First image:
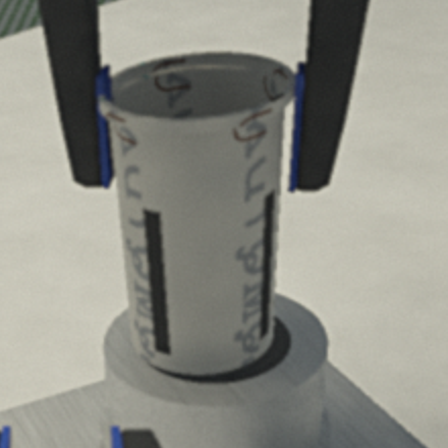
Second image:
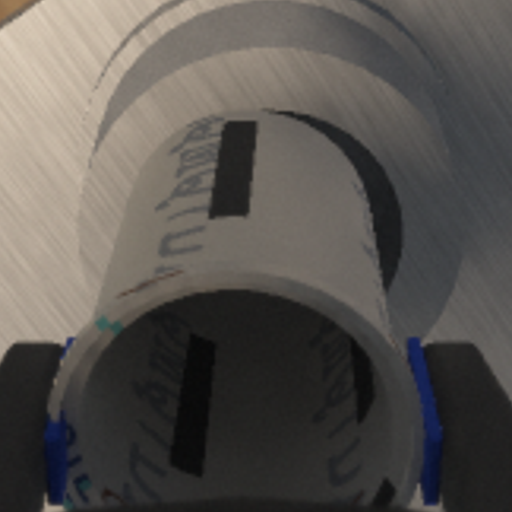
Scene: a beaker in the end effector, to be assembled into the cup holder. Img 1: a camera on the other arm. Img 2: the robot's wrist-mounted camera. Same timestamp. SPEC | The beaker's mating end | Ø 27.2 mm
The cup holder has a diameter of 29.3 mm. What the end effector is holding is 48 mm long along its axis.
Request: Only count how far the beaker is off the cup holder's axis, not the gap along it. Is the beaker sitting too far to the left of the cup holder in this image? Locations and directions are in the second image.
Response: Yes
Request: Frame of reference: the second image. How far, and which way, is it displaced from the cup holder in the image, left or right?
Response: 2.5 mm left
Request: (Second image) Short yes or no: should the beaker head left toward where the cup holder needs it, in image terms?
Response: No
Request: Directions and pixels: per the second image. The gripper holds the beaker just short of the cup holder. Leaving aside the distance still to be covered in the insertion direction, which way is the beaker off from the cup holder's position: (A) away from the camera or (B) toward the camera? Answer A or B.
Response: B
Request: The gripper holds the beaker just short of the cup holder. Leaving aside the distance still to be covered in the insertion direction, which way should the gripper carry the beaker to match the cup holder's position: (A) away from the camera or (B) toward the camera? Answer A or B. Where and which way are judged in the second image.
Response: A
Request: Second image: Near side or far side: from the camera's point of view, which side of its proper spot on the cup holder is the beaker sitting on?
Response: Near side
